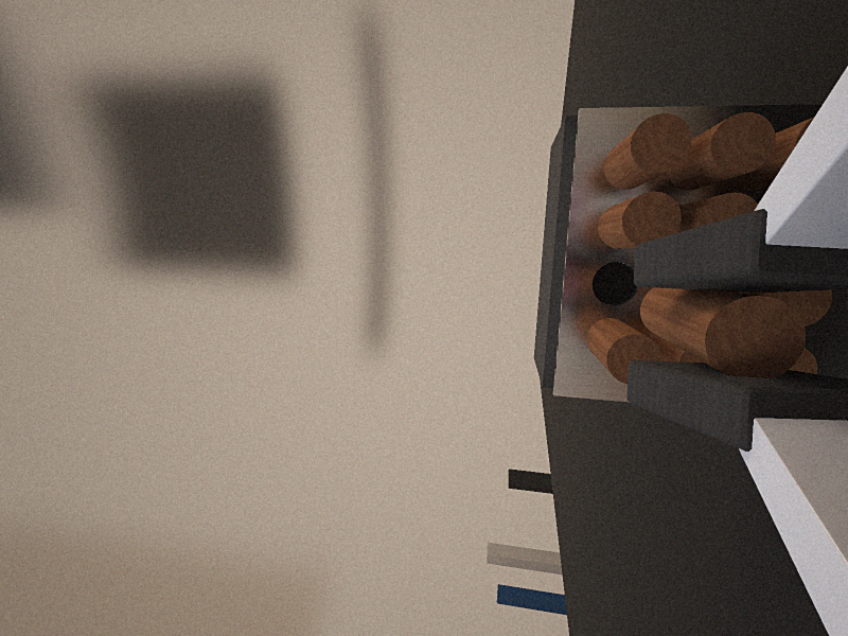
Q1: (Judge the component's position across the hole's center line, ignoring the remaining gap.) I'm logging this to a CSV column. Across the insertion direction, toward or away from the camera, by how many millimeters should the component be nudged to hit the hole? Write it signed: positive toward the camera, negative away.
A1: 7
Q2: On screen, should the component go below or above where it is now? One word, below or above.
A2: above
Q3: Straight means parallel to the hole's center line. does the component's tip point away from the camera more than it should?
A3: yes
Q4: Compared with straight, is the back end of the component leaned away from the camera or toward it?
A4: Toward the camera
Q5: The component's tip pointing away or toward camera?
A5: away
